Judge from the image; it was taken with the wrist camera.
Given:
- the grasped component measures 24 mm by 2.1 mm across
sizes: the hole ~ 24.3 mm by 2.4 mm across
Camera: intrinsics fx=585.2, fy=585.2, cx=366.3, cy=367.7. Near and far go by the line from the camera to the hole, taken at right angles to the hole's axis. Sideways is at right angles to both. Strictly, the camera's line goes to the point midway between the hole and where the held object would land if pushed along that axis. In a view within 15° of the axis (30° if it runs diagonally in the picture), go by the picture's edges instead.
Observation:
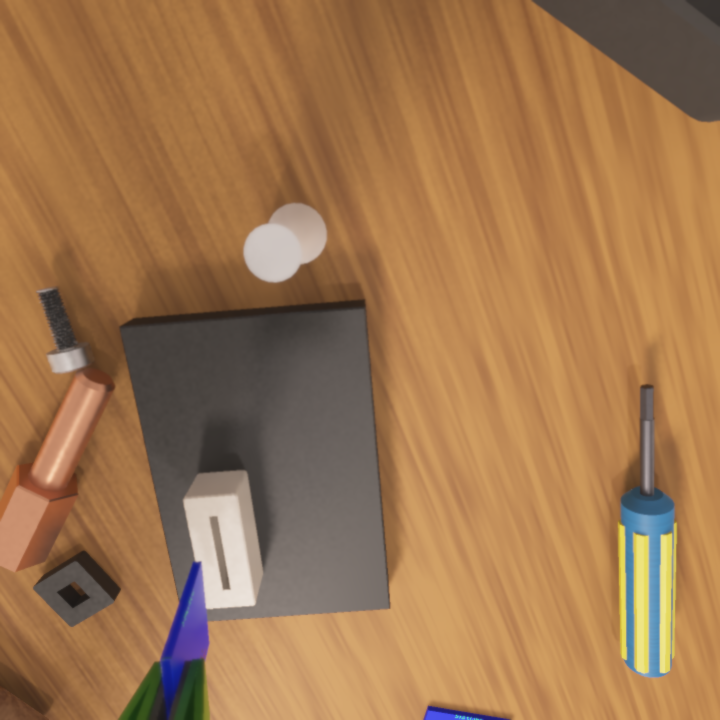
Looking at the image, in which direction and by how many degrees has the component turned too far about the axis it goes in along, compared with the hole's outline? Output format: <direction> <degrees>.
clockwise 5
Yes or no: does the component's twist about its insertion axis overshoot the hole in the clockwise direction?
Yes
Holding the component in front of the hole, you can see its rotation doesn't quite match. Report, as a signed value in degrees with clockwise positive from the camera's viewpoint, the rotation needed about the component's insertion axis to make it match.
-5 degrees
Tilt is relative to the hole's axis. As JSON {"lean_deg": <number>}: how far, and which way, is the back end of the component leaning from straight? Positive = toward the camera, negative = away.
{"lean_deg": 4}
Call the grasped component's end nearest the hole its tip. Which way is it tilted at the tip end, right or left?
left
